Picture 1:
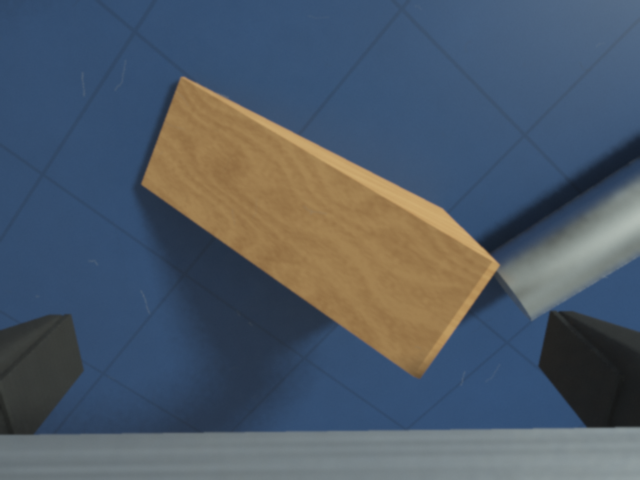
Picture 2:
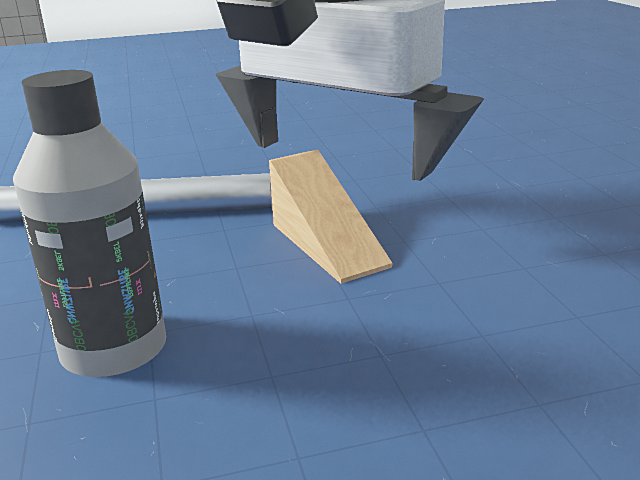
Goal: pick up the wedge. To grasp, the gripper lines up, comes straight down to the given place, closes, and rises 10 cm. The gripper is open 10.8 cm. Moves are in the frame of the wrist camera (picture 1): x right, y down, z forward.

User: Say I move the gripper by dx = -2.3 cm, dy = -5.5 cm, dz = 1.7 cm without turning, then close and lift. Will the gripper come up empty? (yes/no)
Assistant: yes

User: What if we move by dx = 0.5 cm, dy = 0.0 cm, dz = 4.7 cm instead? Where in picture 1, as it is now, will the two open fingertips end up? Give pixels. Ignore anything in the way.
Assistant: [169, 310] and [485, 307]
